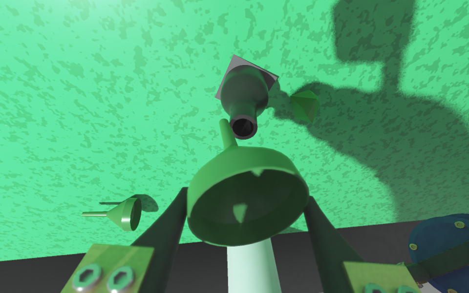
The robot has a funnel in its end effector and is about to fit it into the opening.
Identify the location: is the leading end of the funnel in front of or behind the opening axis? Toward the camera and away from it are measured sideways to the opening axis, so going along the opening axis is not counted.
in front

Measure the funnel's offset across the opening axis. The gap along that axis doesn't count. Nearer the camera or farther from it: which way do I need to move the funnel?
Farther from it.

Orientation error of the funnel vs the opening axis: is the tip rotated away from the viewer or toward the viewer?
away
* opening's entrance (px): (242, 127)
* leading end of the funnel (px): (223, 122)
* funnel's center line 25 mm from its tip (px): (230, 146)
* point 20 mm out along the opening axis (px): (242, 146)
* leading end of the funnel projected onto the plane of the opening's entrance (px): (223, 121)
